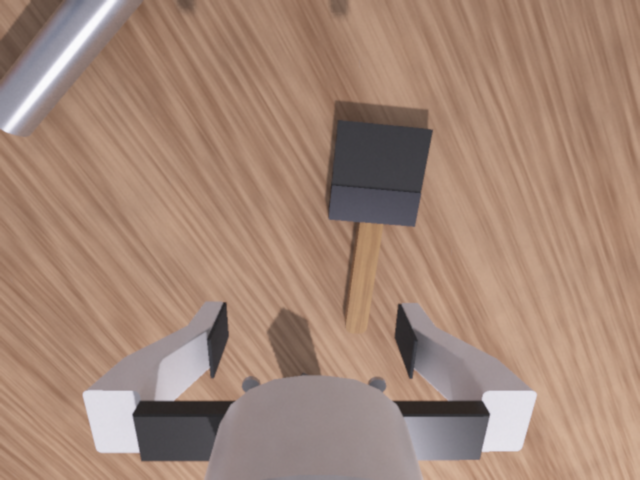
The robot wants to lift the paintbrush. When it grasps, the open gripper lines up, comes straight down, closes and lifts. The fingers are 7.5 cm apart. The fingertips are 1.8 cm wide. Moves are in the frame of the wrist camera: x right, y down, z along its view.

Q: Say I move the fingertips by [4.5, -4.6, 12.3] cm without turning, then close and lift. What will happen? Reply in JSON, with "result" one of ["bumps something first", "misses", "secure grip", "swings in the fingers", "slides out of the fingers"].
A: {"result": "secure grip"}
